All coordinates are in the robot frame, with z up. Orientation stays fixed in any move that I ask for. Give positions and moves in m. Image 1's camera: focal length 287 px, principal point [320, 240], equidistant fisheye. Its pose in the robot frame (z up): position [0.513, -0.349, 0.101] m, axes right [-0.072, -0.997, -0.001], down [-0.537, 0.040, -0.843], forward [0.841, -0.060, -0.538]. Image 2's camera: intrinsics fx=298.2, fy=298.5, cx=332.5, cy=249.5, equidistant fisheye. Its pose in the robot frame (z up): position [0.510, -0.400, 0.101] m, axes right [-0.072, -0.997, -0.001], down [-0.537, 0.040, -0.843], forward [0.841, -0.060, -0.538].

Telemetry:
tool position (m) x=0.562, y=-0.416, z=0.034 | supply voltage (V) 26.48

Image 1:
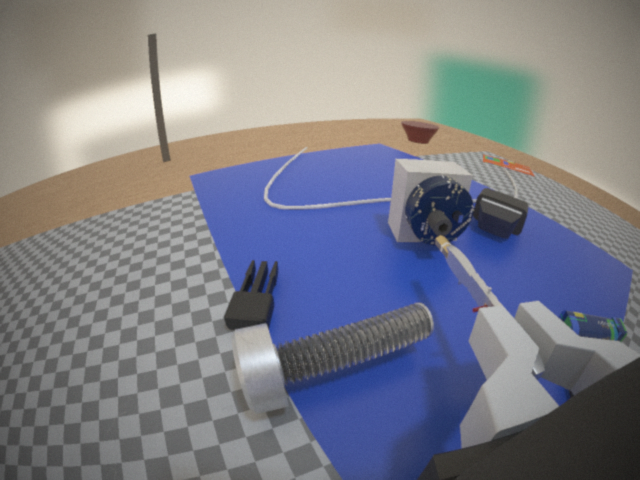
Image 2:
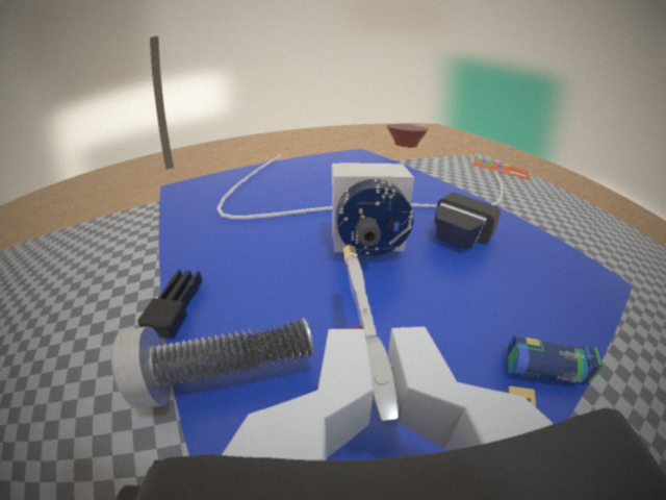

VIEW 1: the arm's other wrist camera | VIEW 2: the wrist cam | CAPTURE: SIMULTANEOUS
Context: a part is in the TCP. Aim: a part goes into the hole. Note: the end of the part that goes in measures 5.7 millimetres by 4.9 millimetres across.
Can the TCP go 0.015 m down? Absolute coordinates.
x=0.562, y=-0.416, z=0.019

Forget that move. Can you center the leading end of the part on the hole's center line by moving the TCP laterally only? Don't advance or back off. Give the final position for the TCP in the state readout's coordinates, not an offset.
x=0.562, y=-0.429, z=0.028
